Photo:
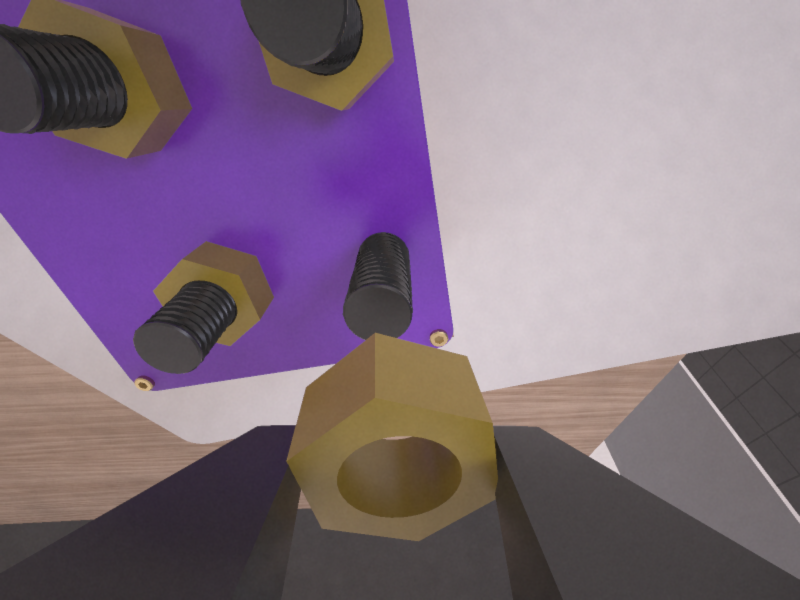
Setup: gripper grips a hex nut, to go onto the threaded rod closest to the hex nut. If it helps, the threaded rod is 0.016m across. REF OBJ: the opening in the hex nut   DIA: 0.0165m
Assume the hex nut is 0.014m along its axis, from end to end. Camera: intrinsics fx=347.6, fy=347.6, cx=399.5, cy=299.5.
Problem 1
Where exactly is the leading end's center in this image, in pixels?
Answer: (395, 404)

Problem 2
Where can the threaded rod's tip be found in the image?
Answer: (377, 316)

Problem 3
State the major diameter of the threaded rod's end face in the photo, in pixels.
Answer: 65

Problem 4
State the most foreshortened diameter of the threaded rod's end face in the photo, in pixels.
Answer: 54

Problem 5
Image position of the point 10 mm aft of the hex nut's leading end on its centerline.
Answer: (398, 456)

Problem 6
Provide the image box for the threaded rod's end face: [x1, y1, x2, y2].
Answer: [345, 287, 410, 342]

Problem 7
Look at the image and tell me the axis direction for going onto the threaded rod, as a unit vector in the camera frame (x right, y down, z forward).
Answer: [0.00, -0.51, 0.86]

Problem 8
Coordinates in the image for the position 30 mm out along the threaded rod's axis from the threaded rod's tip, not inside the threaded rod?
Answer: (366, 427)

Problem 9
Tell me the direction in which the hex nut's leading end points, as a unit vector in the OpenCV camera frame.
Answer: [-0.06, -0.46, 0.88]

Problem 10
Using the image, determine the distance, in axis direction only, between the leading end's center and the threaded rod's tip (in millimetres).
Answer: 23.8

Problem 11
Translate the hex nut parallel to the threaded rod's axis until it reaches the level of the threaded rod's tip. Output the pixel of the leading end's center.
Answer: (396, 323)

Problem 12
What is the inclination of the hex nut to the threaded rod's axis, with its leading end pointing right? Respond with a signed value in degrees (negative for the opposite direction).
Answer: -3

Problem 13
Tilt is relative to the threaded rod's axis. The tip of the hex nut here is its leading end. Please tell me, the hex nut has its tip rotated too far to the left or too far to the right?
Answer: Too far to the left.

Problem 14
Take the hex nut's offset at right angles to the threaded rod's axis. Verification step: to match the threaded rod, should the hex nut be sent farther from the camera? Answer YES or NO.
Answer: NO

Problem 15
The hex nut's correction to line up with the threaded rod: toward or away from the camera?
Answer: Toward

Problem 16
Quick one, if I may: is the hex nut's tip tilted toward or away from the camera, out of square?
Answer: Away

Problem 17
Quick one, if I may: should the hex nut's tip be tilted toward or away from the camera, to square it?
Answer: Toward

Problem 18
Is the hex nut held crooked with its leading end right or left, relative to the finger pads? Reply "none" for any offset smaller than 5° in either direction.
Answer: none

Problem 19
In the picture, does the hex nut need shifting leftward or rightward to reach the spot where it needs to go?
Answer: It needs shifting leftward.

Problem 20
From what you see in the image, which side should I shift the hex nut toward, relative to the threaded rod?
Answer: The left
